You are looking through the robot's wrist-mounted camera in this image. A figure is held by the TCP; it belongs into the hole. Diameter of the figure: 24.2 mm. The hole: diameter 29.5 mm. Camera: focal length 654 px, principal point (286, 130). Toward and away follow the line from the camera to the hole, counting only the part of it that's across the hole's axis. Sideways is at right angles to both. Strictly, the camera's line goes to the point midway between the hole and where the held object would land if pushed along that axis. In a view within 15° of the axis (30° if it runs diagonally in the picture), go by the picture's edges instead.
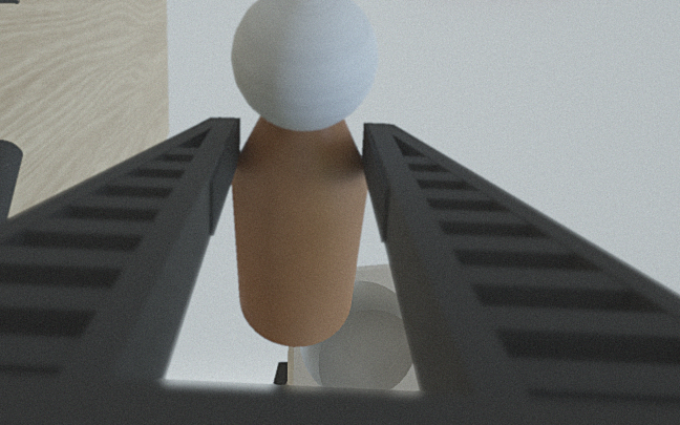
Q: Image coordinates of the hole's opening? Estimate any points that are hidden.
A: (357, 337)
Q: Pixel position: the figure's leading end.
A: (295, 296)
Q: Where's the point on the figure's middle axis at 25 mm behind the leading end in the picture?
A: (298, 223)
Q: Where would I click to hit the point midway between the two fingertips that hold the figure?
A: (301, 139)
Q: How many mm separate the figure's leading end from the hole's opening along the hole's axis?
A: 29.5 mm
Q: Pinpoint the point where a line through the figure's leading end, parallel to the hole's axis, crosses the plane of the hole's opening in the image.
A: (323, 338)
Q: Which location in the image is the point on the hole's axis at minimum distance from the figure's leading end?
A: (334, 294)
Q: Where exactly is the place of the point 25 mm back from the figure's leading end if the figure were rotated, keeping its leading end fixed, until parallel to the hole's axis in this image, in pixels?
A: (262, 248)
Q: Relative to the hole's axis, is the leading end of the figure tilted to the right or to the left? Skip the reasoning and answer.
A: Left
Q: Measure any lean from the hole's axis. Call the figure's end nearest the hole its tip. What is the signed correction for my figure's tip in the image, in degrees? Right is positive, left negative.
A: 18.7°
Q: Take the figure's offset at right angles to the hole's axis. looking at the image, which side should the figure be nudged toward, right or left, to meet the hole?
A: right
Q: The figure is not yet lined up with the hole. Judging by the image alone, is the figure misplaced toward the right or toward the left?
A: Toward the left
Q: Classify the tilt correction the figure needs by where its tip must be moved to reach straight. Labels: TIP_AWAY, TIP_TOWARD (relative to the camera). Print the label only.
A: TIP_AWAY
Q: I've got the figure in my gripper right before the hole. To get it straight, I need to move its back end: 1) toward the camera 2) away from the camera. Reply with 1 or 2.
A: 1
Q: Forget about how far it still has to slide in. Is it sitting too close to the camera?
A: No
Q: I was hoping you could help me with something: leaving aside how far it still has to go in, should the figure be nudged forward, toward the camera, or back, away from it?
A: forward
